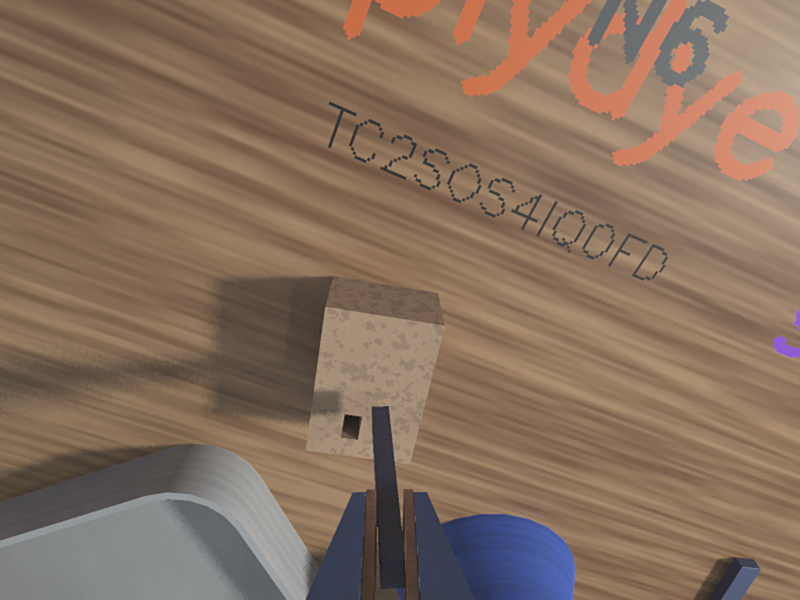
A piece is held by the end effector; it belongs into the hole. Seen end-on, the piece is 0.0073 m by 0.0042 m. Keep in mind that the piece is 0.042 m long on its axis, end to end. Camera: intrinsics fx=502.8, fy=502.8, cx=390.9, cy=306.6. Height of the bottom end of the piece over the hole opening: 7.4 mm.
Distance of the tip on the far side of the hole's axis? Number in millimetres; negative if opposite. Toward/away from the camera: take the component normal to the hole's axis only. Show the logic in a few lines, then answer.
Tip at (380, 418), hole at (351, 427)
Gap along the axis ≈ 7.4 mm
Pushed straight in, it lands at (380, 400)
Its miss has a component of 28.7 px towards the camera
Scale that way ≈ 3.11 px/mm
Offset = 28.7 / 3.11 = 9.2 mm
Answer: -9.2
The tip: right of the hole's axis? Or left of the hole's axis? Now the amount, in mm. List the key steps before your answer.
Tip at (380, 418), hole at (351, 427)
Gap along the axis ≈ 7.4 mm
Pushed straight in, it lands at (380, 400)
Its miss has a component of 27.5 px right
Scale that way ≈ 3.83 px/mm
Offset = 27.5 / 3.83 = 7.2 mm
Answer: 7.2 mm right
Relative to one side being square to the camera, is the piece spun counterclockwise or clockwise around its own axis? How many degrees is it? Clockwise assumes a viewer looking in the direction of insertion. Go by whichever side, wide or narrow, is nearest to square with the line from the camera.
3° clockwise
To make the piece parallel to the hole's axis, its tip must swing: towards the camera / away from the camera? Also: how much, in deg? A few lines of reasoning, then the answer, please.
If it were straight, the piece would be seen about 38° from end-on
It's seen about 38° from end-on
Its back end leans 38 - 38 = 0°
Answer: 0°
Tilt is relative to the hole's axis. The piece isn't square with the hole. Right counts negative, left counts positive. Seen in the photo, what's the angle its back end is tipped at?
-4°
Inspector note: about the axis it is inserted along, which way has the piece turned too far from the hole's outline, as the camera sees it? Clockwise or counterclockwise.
counterclockwise
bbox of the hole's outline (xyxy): [340, 414, 362, 439]
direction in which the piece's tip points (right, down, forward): [-0.07, -0.43, 0.90]
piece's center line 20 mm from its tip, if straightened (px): (378, 478)
